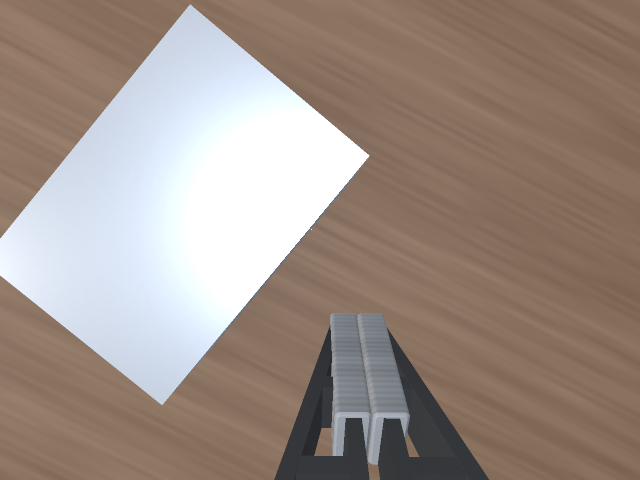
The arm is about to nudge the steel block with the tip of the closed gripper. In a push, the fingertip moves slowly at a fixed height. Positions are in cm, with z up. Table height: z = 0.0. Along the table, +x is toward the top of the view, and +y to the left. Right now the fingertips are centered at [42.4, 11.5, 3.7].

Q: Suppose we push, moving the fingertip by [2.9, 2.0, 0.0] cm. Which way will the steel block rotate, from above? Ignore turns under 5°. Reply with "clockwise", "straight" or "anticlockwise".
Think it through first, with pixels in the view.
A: The push goes from [355, 334] to [271, 214].
In the view, it goes mostly up.
The center of mass is at [214, 213]. Projected to the push's height, it's at [202, 211].
The push's line passes right of the center of mass.
Pushing up, right of the center of mass, turns it counterclockwise.
Answer: anticlockwise

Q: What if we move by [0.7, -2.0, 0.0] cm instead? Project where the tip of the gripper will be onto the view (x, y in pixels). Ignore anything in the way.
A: [437, 307]

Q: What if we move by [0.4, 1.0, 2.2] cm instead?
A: [313, 346]

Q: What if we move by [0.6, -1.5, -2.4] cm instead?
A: [395, 292]

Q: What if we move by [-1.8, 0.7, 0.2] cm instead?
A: [328, 408]

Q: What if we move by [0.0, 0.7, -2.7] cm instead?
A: [325, 309]
